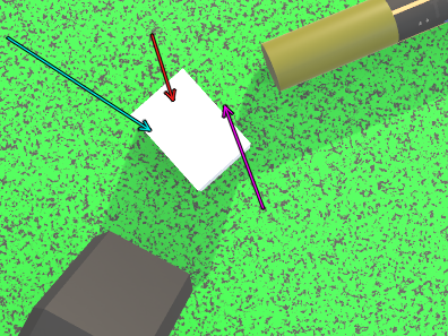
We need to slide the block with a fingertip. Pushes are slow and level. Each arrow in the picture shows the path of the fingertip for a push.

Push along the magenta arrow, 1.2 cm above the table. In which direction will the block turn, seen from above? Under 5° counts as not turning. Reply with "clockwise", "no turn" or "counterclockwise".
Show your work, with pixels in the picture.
The push goes from (263, 208) to (224, 106).
In the picture, it goes mostly up.
The center of mass is at (192, 132).
The push's line passes right of the center of mass.
Pushing up, right of the center of mass, turns it counterclockwise.
Answer: counterclockwise
